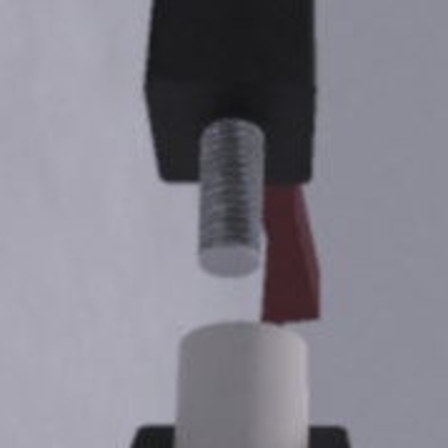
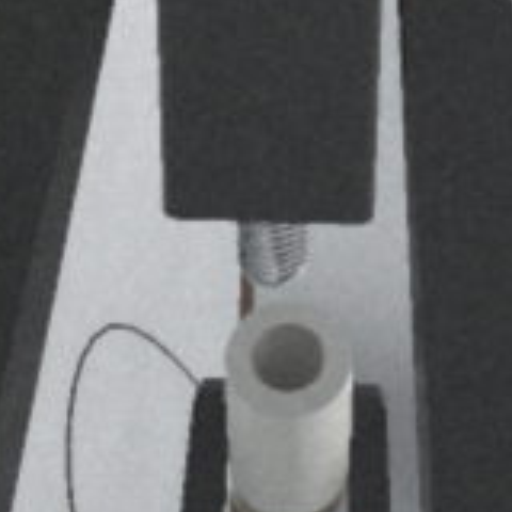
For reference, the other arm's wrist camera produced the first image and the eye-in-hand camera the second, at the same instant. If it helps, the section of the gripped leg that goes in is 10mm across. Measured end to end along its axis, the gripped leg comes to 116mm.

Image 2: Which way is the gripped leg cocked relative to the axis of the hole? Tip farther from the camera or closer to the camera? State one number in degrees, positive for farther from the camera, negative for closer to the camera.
0
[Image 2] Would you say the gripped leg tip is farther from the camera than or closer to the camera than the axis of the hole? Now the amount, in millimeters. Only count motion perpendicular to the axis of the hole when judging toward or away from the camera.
farther, 4 mm
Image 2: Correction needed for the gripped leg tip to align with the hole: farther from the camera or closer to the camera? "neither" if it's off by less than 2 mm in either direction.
closer
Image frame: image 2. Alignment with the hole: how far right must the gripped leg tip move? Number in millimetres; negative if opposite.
2
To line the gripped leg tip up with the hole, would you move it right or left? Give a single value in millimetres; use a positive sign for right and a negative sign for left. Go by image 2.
2
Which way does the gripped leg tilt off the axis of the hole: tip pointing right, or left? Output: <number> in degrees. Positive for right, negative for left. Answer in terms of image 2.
-1
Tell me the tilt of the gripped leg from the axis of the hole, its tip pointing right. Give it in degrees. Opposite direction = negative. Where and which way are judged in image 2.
-1
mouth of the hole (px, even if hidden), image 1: [242, 350]
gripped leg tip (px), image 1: [228, 263]
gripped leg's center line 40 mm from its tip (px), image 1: [235, 54]
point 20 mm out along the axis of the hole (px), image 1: [243, 229]
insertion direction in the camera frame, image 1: [0.00, 0.93, -0.38]
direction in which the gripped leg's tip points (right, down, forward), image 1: [-0.01, 0.93, -0.38]
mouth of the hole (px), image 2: [288, 356]
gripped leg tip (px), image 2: [272, 259]
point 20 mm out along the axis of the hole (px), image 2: [287, 263]
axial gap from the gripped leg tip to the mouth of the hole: 16 mm
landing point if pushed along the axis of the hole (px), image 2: [273, 333]
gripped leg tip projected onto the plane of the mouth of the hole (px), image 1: [227, 361]
